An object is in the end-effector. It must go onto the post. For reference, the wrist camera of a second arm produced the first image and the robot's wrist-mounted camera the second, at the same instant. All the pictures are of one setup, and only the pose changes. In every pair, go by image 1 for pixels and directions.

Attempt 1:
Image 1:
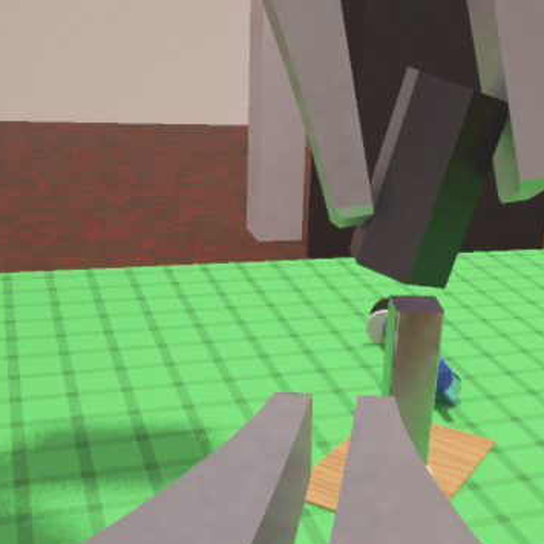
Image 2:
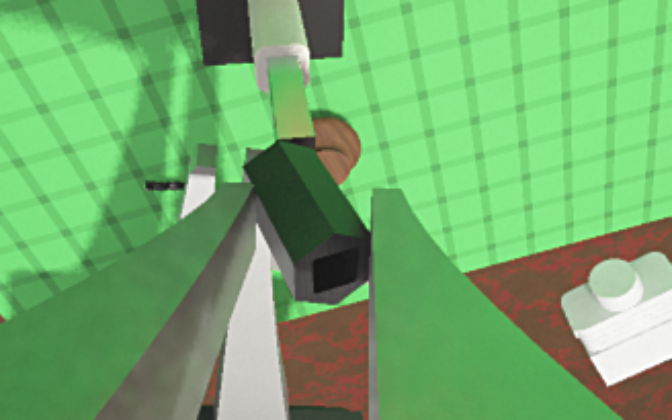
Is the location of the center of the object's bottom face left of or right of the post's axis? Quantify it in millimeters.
5 mm left

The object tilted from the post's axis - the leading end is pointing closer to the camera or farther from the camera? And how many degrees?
5 degrees closer
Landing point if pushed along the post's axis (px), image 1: (393, 304)
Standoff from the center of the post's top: 7 mm

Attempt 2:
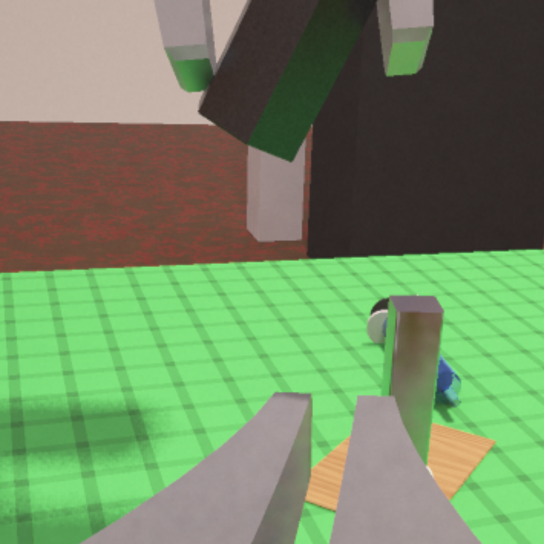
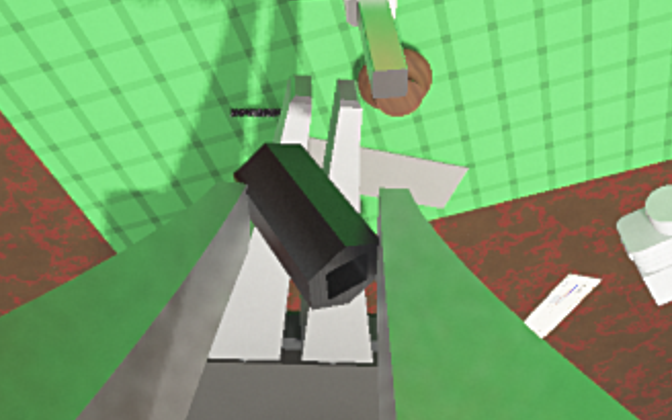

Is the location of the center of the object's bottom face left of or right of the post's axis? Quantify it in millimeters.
33 mm left

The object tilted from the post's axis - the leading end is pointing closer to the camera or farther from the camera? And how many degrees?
2 degrees closer
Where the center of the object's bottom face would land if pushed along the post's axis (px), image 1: (242, 298)
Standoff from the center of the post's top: 31 mm

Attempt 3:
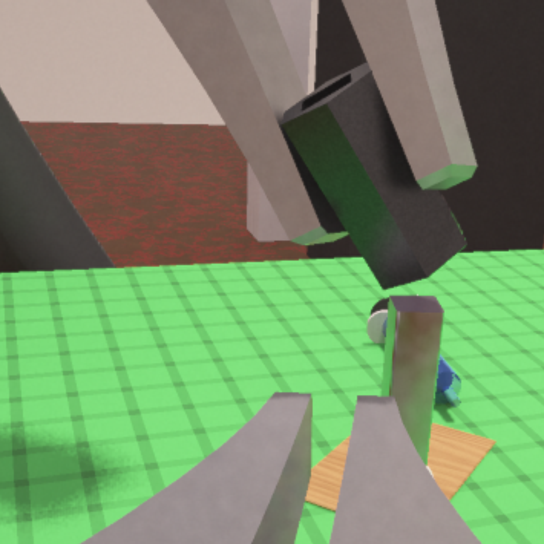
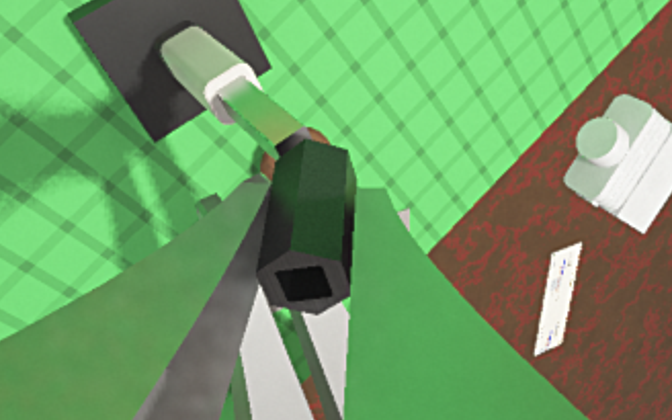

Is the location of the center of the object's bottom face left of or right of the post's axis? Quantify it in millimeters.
0 mm

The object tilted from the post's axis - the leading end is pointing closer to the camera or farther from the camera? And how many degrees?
8 degrees farther
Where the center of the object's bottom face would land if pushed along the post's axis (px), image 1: (417, 306)
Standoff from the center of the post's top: 10 mm

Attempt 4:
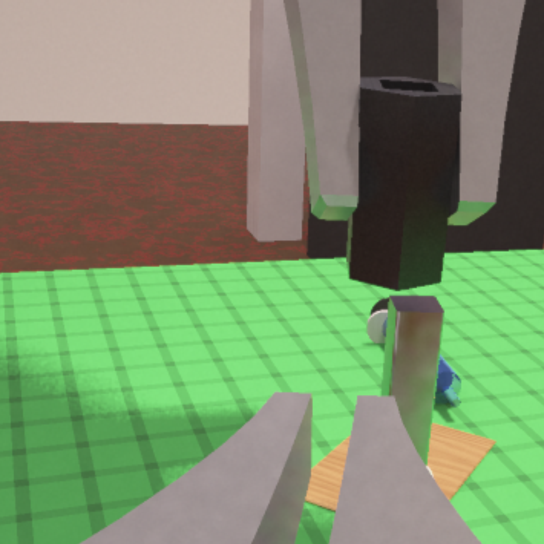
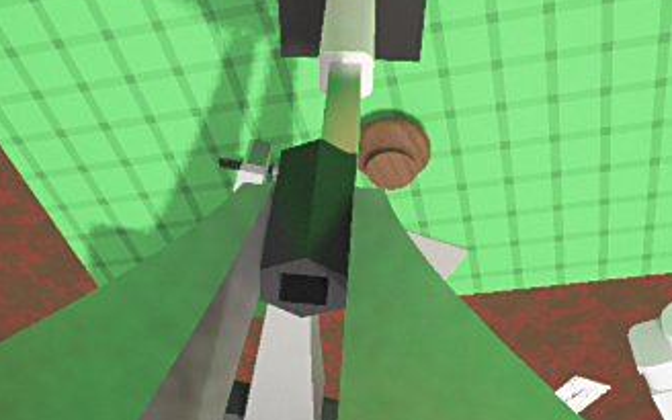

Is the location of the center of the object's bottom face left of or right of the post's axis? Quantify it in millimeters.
5 mm left

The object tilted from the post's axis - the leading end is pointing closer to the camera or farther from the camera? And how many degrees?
3 degrees farther
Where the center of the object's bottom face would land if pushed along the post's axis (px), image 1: (390, 296)
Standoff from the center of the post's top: 5 mm

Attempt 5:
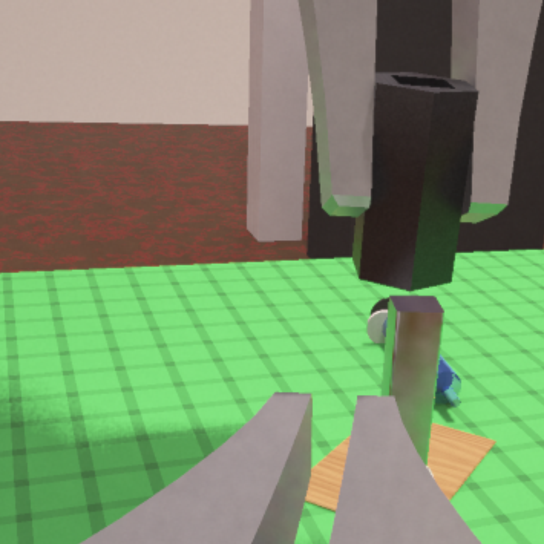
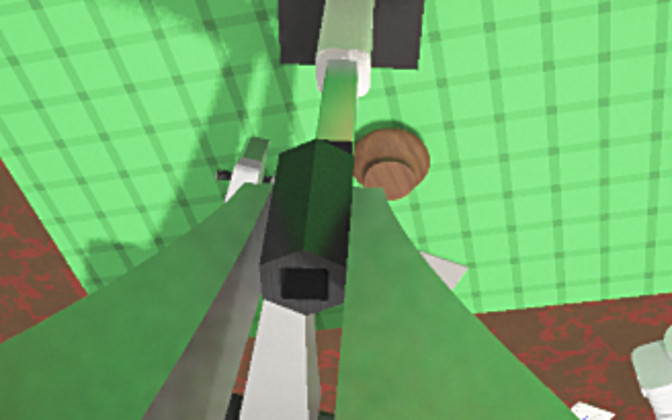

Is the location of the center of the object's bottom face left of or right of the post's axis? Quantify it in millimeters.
4 mm left

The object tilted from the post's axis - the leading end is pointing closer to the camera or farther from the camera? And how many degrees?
3 degrees farther
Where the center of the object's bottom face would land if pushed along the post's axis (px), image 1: (398, 302)
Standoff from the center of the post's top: 6 mm
